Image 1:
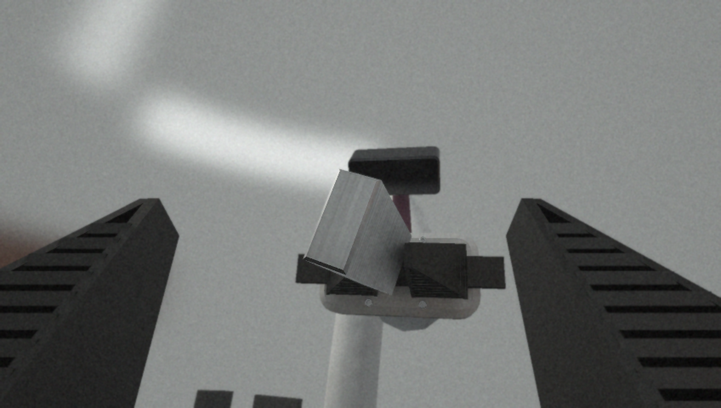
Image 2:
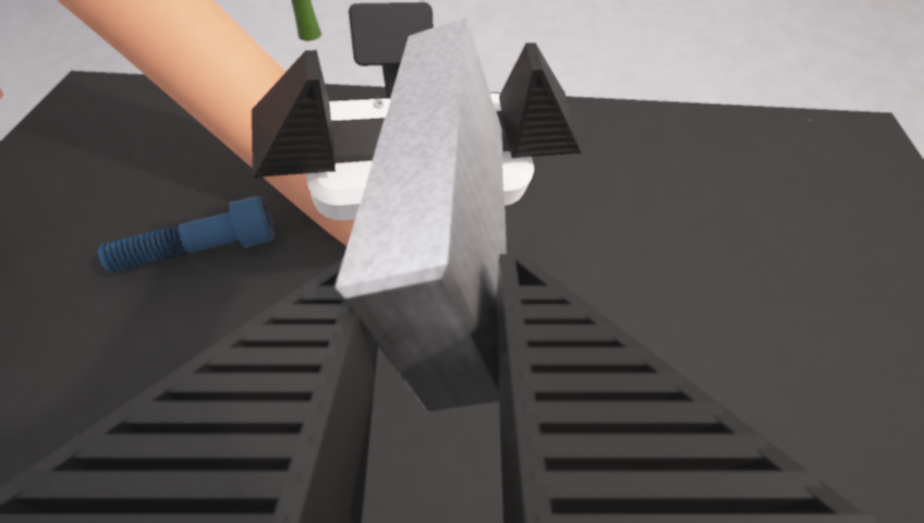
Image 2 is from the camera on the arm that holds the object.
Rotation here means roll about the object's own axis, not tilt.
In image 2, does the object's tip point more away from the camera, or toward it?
away
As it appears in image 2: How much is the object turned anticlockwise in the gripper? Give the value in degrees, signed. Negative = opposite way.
18
